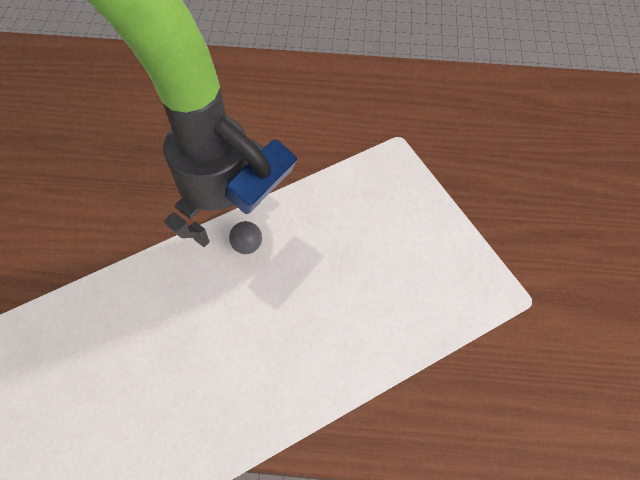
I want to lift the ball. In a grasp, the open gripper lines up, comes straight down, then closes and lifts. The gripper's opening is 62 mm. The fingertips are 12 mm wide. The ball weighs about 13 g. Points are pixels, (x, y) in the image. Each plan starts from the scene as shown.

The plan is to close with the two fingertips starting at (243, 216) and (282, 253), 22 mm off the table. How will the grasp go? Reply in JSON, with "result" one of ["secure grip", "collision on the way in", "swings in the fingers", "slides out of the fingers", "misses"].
{"result": "slides out of the fingers"}

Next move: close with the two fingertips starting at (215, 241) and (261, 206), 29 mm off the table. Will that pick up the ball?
No

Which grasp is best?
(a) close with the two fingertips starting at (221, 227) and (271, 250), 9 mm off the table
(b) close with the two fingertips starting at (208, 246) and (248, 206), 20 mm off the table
(a)
